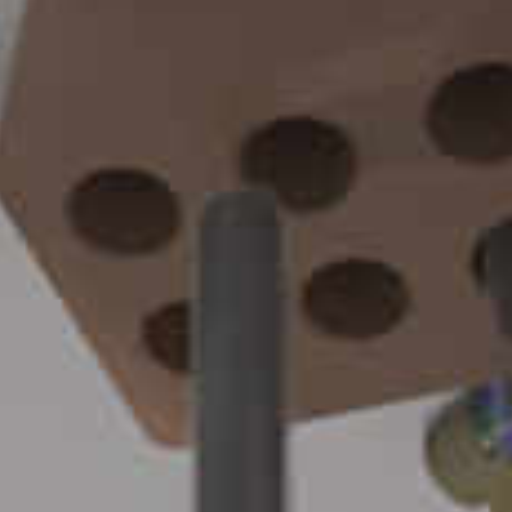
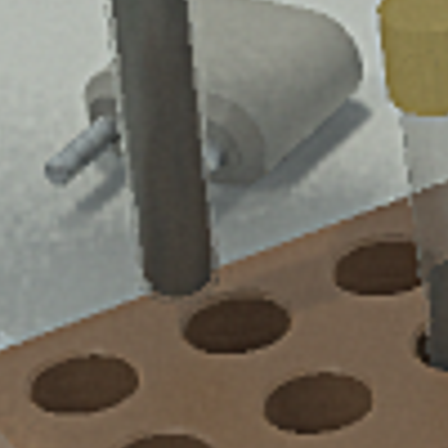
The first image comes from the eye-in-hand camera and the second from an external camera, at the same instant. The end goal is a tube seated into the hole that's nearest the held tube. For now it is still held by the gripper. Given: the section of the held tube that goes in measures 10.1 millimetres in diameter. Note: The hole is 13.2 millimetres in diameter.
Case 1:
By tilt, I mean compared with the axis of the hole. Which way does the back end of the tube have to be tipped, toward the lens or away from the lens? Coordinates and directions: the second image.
Away from the lens
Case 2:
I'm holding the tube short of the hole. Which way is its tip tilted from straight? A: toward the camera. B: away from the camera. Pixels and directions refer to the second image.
B
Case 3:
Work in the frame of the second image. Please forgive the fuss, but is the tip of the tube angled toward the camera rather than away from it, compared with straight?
No
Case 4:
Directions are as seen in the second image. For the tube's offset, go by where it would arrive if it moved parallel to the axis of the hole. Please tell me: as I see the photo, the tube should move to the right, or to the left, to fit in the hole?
To the right
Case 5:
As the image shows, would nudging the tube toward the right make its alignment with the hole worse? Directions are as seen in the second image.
No
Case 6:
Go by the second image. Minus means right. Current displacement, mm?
6.1 mm
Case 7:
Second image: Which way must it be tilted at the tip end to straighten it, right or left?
right
